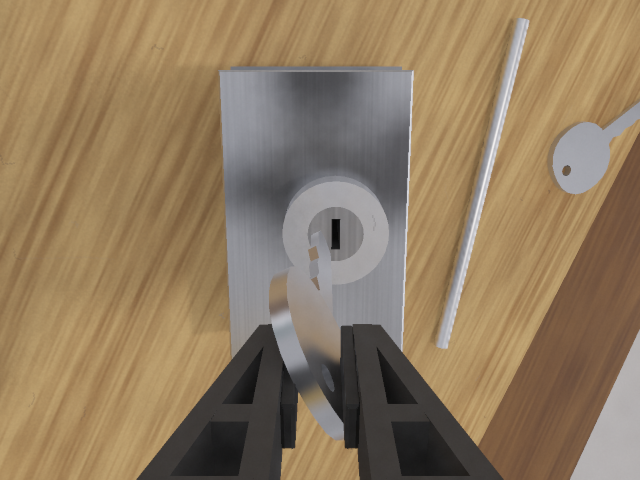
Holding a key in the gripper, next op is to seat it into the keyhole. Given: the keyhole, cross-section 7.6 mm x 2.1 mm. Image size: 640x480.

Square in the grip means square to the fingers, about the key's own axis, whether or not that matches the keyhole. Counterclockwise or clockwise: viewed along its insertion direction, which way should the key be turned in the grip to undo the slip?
It should be turned clockwise in the grip.

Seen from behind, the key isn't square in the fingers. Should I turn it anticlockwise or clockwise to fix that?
clockwise

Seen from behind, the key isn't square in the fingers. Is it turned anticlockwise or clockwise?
anticlockwise

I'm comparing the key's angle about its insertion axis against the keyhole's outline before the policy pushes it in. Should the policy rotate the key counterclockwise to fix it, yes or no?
No.

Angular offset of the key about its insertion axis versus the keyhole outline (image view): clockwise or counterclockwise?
counterclockwise

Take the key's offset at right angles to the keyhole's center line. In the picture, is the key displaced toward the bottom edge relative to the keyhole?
No

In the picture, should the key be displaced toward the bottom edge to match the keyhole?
Yes

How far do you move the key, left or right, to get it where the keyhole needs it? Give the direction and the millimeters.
3.9 mm right

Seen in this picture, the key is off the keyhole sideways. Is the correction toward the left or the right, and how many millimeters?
Toward the right, 3.9 mm

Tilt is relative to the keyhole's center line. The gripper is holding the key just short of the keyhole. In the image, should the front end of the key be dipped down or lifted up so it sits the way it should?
down

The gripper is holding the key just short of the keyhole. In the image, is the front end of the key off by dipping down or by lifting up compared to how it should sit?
up
